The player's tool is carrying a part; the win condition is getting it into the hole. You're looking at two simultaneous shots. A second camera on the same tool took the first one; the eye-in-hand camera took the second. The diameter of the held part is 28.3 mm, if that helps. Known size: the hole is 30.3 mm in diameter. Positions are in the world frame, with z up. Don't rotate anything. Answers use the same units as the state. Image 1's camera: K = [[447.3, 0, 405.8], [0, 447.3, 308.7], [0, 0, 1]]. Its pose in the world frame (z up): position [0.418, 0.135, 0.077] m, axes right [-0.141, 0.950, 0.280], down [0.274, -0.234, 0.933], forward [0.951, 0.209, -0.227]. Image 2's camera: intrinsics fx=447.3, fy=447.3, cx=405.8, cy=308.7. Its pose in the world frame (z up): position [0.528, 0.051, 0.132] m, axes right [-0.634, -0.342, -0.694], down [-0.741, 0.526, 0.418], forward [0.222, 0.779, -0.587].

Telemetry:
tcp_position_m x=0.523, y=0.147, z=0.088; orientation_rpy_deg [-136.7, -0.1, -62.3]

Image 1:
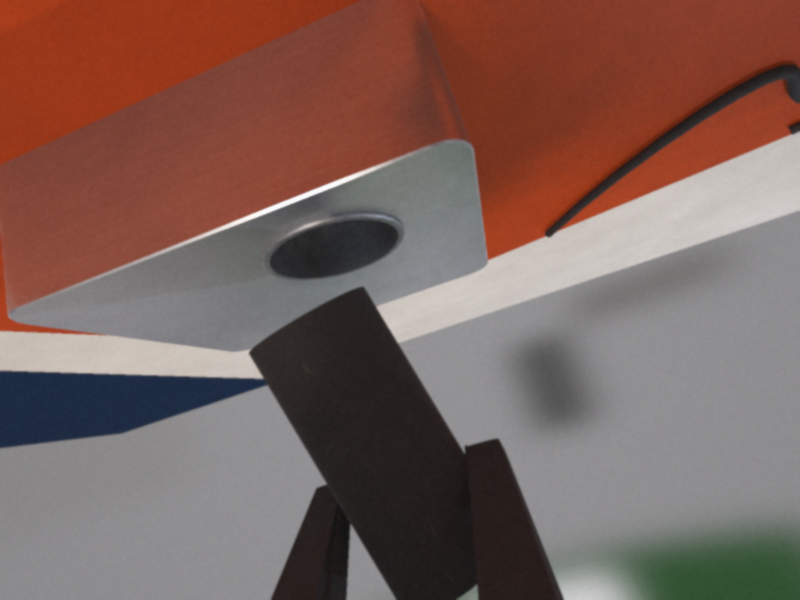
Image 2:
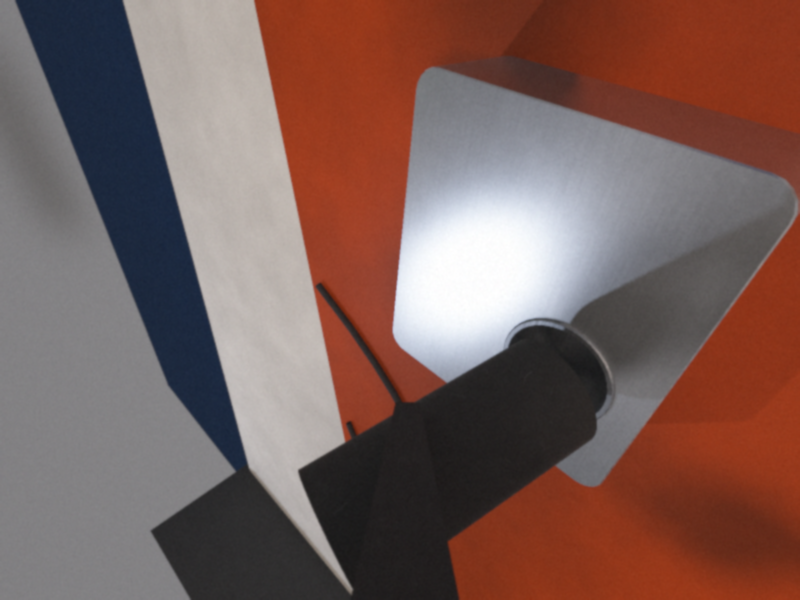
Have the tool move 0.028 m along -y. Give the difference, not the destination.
x=0.000, y=-0.028, z=0.000
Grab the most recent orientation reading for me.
[-136.7, -0.1, -62.3]
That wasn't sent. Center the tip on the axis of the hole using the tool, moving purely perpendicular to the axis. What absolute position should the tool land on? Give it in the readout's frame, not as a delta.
x=0.524, y=0.157, z=0.088
